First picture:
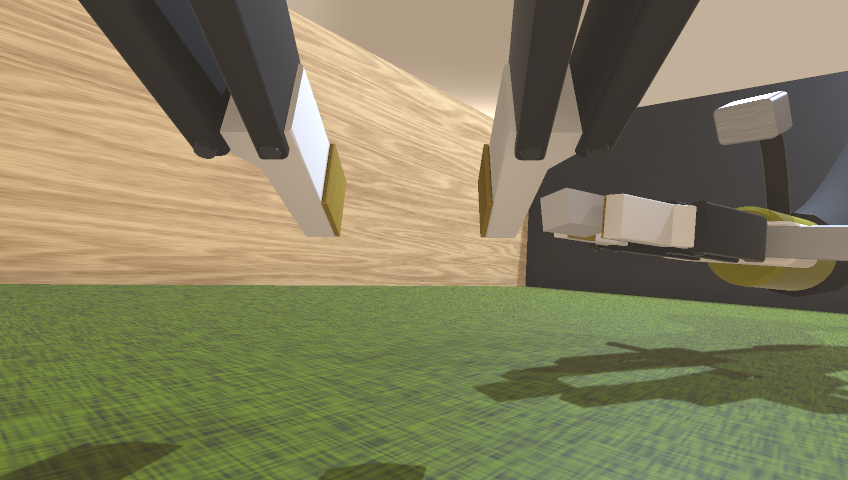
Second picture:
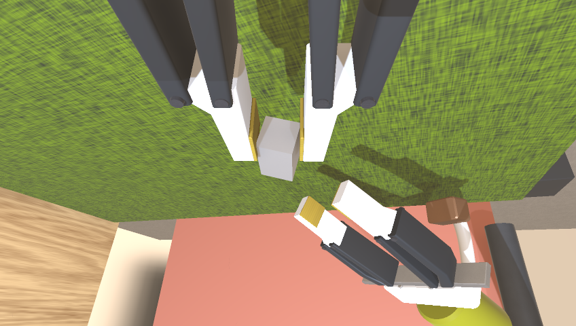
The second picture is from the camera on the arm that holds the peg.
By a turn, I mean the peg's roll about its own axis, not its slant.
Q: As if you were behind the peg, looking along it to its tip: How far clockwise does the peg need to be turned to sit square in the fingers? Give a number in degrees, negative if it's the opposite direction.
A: -13.6
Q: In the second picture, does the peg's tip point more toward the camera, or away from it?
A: Away
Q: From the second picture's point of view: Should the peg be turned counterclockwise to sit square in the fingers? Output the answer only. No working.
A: Yes
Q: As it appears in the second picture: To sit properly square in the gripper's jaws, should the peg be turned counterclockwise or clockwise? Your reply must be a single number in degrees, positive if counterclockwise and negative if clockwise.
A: +13.6
